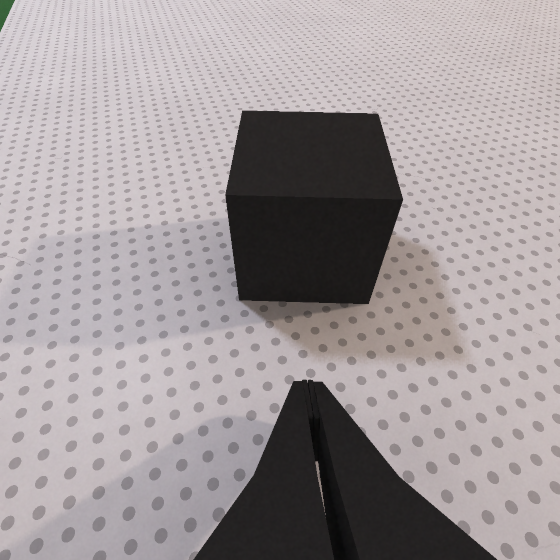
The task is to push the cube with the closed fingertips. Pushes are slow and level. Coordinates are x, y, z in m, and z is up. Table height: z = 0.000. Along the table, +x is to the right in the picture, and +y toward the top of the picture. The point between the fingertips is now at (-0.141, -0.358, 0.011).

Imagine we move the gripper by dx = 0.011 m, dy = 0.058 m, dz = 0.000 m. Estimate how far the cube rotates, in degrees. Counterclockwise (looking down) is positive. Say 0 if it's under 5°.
8
